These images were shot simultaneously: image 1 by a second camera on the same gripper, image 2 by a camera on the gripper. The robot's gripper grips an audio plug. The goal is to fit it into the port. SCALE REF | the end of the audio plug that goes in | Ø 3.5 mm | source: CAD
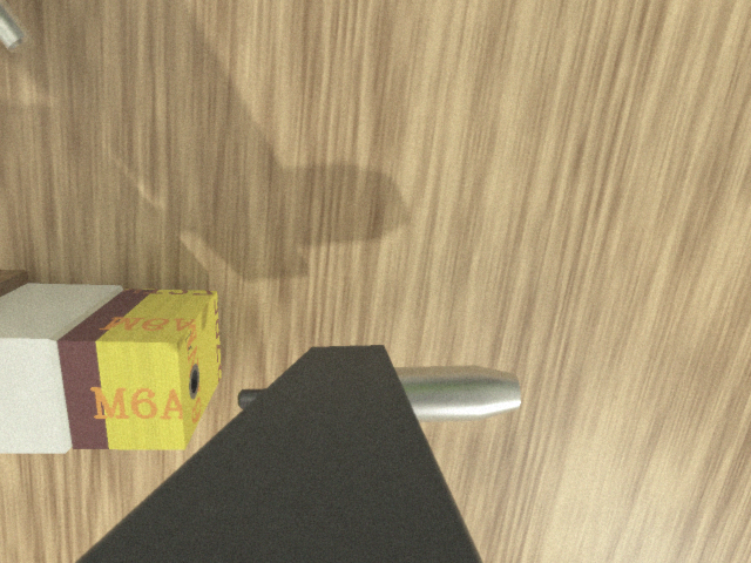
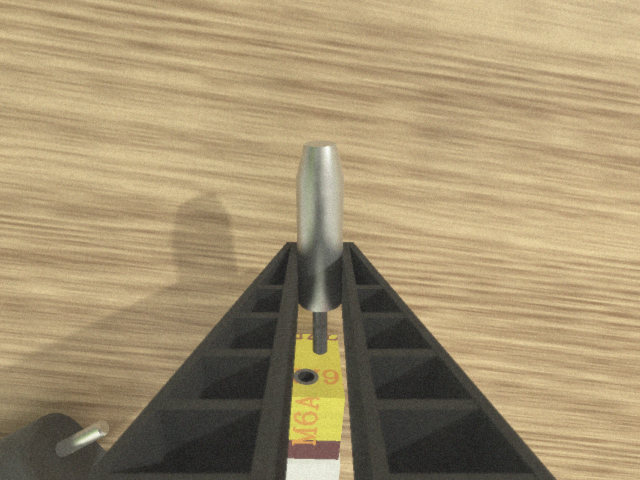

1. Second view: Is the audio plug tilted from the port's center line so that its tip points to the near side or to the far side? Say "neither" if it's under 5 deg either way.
neither
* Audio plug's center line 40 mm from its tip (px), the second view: (319,188)
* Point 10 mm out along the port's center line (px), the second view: (308,341)
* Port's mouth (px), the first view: (194,381)
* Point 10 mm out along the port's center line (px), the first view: (251,382)

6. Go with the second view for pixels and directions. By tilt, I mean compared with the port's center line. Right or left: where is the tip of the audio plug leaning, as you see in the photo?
right
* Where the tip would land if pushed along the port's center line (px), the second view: (317,379)
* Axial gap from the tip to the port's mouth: 8.0 mm
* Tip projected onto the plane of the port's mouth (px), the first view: (193,398)
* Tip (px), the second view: (319,351)
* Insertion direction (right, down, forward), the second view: [-0.07, 0.93, 0.35]

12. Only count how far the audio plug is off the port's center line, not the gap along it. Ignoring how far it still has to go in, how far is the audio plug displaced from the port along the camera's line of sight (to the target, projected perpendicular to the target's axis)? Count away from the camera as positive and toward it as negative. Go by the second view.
-0.9 mm
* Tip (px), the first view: (239,399)
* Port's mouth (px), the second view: (306,376)
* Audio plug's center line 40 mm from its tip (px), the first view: (464,393)
